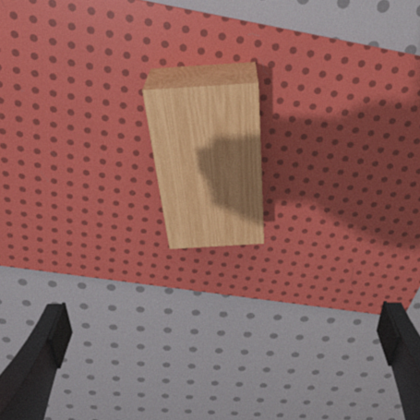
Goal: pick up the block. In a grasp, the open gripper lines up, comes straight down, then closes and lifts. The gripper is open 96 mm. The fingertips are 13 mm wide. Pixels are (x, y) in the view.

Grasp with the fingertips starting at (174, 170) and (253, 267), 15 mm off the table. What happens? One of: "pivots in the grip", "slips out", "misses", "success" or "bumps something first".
bumps something first
